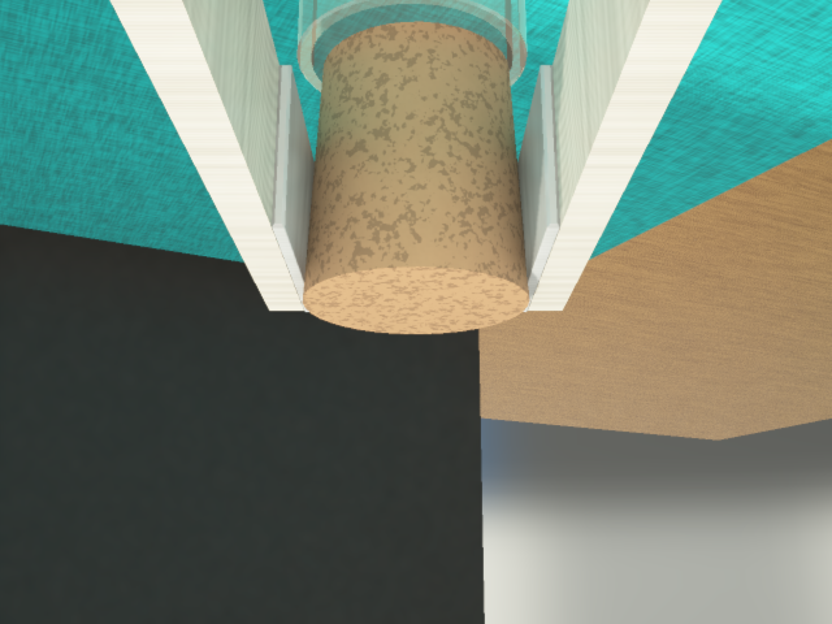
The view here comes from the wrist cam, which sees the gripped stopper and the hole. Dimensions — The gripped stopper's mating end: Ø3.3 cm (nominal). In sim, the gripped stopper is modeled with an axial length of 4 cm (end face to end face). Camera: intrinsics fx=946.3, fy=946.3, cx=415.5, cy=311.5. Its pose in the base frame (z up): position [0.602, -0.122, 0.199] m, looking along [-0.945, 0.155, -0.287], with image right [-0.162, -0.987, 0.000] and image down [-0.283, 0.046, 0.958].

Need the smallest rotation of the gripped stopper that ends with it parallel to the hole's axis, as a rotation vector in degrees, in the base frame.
[0, 0, 0]

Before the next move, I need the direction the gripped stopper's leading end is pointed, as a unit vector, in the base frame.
[0.00, 0.00, -1.00]

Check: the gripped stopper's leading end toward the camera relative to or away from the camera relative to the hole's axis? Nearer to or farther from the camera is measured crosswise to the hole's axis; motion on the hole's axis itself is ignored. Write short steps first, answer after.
Leading end at [415, 75], hole at [412, 63]
Gap along the axis ≈ 1.4 mm
Pushed straight in, it lands at [415, 67]
Its miss has a component of 4.2 px away from the camera
Scale that way ≈ 3.21 px/mm
Offset = 4.2 / 3.21 = 1.3 mm
Answer: away

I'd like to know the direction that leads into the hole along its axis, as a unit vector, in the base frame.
[0.00, 0.00, -1.00]
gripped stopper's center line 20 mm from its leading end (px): [415, 185]
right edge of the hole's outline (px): [512, 63]
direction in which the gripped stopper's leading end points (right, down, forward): [0.00, -0.96, 0.29]
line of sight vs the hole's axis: 59°
